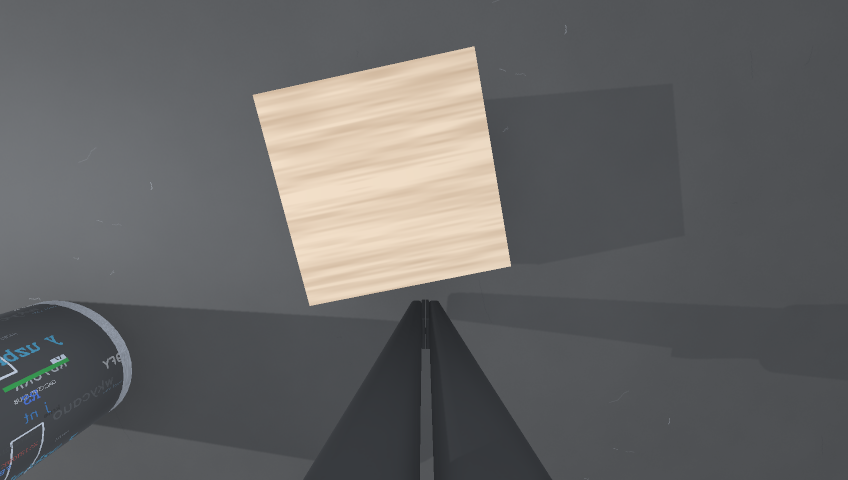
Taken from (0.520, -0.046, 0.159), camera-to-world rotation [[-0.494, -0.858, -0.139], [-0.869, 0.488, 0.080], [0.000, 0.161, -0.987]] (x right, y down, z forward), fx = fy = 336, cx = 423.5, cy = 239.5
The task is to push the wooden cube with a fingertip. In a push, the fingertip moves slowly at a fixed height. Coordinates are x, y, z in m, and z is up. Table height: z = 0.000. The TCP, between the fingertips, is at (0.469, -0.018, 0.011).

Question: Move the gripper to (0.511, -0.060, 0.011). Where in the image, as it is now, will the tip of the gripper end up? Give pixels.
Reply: (461, 188)

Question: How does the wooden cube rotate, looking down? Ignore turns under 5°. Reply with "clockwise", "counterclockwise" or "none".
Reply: counterclockwise

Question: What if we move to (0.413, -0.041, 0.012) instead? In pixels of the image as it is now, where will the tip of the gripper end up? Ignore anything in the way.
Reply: (524, 387)

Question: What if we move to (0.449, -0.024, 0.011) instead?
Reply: (457, 341)

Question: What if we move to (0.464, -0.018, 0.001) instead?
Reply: (430, 312)
